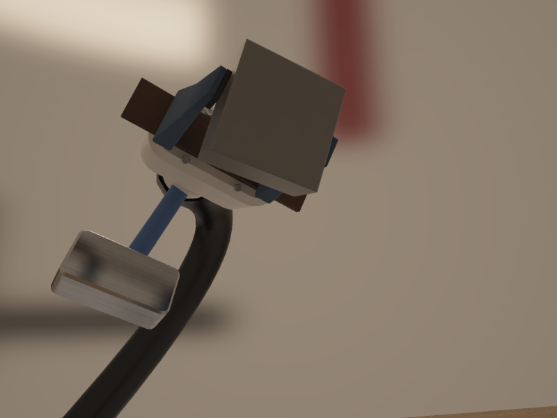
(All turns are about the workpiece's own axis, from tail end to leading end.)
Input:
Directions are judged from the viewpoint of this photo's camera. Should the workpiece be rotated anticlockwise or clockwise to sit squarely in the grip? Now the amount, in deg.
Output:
clockwise, 8°

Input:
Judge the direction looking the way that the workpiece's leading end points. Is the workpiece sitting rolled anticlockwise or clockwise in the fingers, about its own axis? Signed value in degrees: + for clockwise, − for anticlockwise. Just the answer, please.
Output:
8

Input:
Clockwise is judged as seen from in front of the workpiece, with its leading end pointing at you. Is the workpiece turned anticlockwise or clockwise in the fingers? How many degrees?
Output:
anticlockwise, 8°

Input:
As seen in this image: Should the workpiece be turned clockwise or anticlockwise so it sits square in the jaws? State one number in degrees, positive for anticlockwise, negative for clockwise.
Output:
-8
